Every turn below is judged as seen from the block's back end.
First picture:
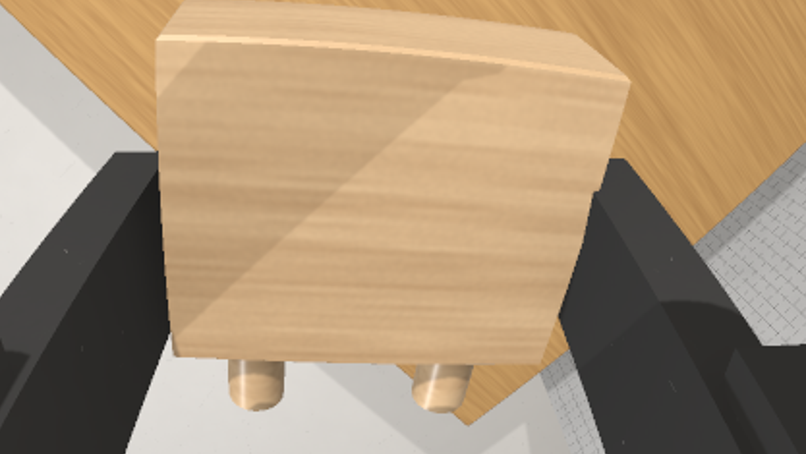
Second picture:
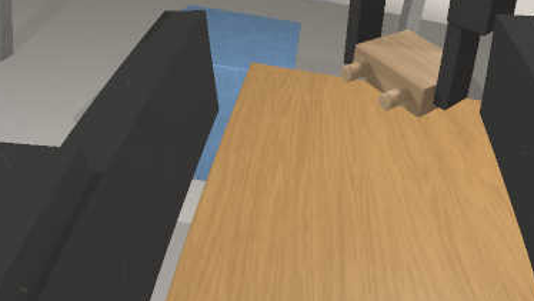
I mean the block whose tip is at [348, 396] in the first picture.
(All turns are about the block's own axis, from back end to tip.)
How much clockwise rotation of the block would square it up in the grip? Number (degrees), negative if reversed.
6

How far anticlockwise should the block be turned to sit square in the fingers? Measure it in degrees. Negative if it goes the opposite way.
-6
